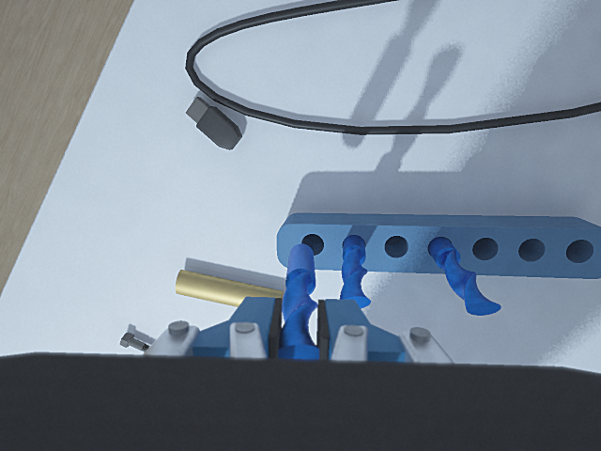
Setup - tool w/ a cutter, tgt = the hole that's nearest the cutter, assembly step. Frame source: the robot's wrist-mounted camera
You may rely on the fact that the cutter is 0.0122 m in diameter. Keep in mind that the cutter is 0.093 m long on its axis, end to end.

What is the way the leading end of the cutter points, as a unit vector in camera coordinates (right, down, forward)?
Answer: [0.01, -0.20, 0.98]
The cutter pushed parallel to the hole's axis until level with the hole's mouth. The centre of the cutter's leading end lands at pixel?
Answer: (307, 239)
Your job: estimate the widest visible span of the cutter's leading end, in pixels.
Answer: 19
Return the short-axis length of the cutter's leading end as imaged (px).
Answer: 19
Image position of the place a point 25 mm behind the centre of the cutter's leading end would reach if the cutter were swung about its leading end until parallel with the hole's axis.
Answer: (294, 274)
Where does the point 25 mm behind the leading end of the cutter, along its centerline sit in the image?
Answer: (301, 270)
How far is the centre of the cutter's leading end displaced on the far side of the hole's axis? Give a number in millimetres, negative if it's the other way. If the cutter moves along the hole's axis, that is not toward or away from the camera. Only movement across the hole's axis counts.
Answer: -2.2
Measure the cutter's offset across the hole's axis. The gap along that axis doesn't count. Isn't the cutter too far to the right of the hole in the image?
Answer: No
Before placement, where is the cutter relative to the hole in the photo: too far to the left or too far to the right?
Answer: It's too far to the left.
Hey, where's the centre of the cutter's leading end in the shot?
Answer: (301, 255)
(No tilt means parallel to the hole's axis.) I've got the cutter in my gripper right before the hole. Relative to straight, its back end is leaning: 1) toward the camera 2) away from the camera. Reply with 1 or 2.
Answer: 1
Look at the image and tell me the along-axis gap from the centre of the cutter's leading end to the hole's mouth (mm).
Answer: 26.8
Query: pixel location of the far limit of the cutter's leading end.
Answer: (298, 263)
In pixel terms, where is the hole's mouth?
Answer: (312, 244)
